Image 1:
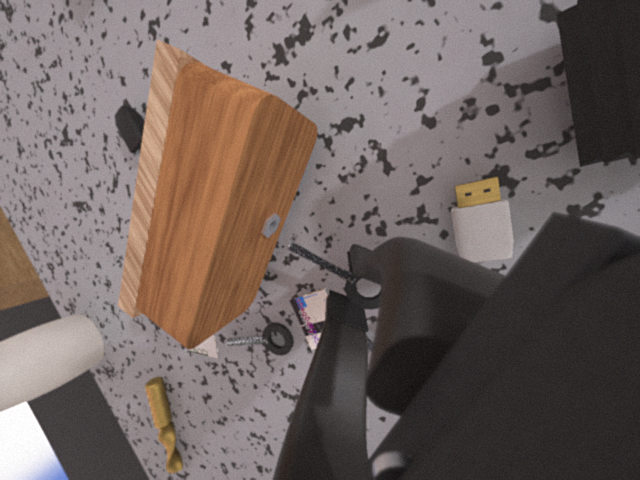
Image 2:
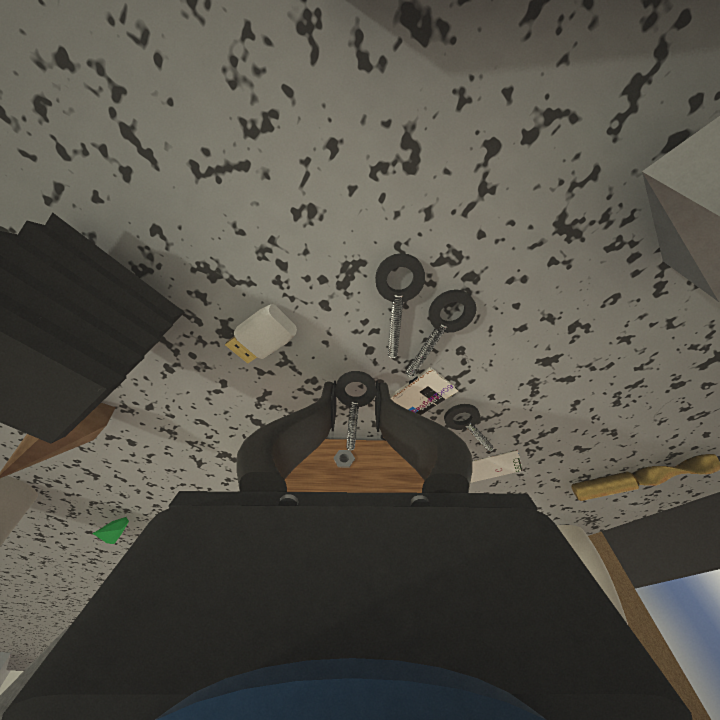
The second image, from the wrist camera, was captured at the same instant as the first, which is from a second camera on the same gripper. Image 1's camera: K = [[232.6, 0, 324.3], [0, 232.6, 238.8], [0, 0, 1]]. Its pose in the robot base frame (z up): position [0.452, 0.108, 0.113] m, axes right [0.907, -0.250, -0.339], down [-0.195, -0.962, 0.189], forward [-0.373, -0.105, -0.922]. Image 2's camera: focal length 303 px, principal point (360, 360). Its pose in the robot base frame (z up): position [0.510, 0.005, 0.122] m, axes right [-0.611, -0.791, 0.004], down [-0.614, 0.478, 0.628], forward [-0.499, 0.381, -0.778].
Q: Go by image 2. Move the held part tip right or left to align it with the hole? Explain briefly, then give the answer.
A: Tip at (350, 447), hole at (344, 458)
Gap along the axis ≈ 12.1 mm
Pushed straight in, it lands at (349, 459)
Its miss has a component of 5.8 px right
Scale that way ≈ 1.68 px/mm
Offset = 5.8 / 1.68 = 3.5 mm
Final answer: left

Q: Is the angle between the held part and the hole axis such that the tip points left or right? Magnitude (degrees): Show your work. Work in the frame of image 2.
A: Tip at (350, 447)
50 mm back along its center line: (357, 373)
If it were straight, that would be at (353, 383)
The difference has a component of 3.5 px right
At about 2.1 px/mm, that's 3.5 / 2.1 = 1.7 mm
Its back end leans asin(1.7 / 50) = 2° that way, so its tip points left
Final answer: left, 2°

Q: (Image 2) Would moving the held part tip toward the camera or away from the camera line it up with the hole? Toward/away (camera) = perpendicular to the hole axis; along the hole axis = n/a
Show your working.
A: Image 2: tip at (350, 447), hole at (344, 458)
Image 1: tip at (289, 245), hole at (272, 226)
Let g be the gap along the axis, d the offset away from image 2's camera, and s the offset to the right in image 2
s ≈ 3.5 mm
In image 2 it looks 5.6 mm out along the axis: 0.55 g + 0.84 d - 0.01 s = 5.6
In image 1 it looks 11.1 mm out along the axis: 0.91 g + 0.39 d + 0.16 s = 11.1
Solving: g = 12.1 mm, d = -1.2 mm
Final answer: away

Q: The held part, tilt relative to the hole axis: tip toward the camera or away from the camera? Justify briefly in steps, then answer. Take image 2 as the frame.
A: If it were straight, the held part would be seen about 35° from end-on
It's seen about 44° from end-on
Its back end leans 44 - 35 = 9° away from the camera, so its tip points toward the camera
Final answer: toward
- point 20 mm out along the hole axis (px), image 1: (307, 246)
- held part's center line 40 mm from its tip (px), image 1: (366, 286)
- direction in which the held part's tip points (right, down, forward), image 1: [-0.88, -0.47, 0.06]
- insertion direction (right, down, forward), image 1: [-0.85, -0.48, 0.22]
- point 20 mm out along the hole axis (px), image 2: (344, 437)
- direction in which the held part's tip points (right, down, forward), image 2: [-0.08, 0.87, 0.50]
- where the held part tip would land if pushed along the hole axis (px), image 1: (268, 232)
